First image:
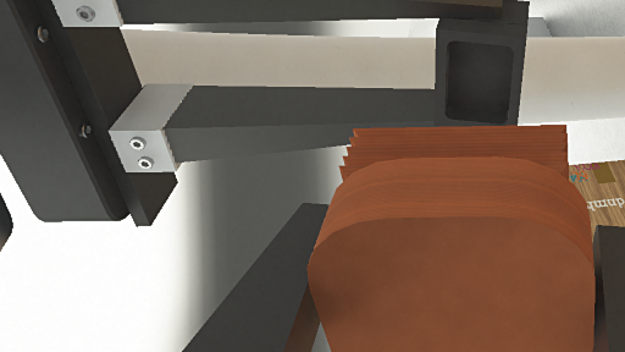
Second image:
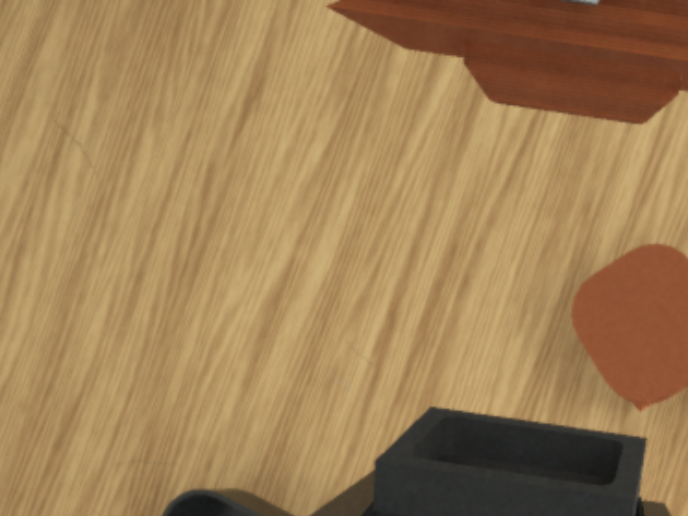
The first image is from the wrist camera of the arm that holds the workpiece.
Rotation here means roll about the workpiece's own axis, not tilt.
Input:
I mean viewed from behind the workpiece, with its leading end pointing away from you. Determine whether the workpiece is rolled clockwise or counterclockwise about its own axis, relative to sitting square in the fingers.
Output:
Counterclockwise
